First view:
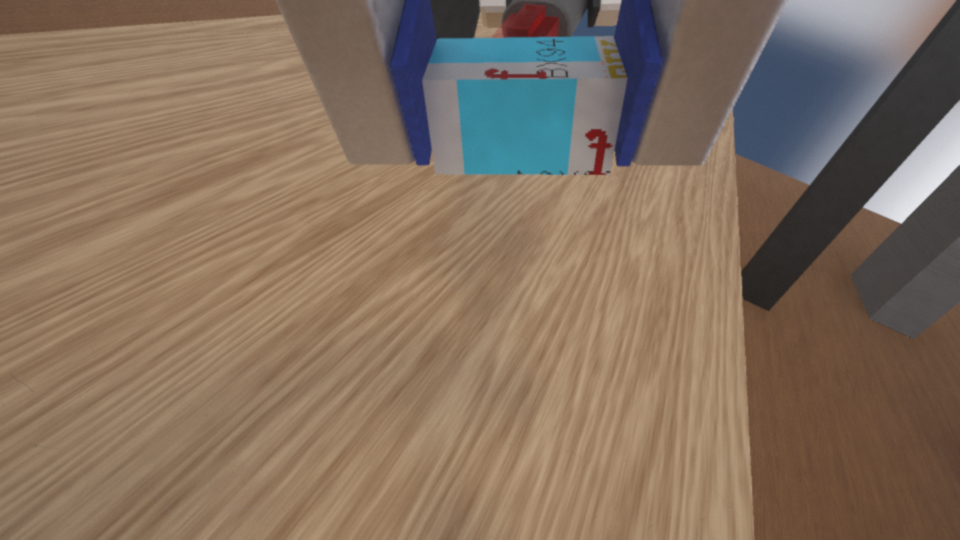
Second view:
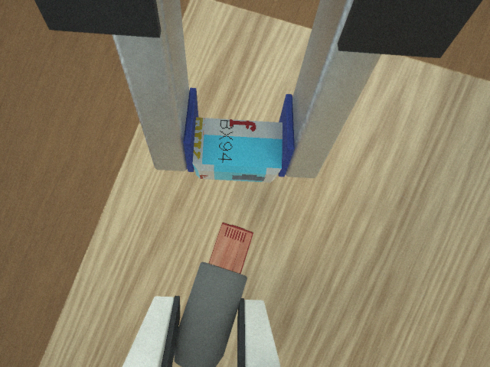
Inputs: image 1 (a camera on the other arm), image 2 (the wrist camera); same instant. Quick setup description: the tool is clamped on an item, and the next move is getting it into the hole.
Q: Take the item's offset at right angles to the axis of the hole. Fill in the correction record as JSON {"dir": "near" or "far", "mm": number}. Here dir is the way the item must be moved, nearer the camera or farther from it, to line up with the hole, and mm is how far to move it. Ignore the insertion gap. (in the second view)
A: {"dir": "near", "mm": 0.8}
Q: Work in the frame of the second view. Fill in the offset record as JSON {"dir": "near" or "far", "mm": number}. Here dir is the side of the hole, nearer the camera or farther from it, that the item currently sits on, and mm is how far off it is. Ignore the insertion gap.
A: {"dir": "far", "mm": 0.8}
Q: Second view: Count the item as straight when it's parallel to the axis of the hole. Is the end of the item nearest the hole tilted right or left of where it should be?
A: right
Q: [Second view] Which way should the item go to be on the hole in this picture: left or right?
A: right
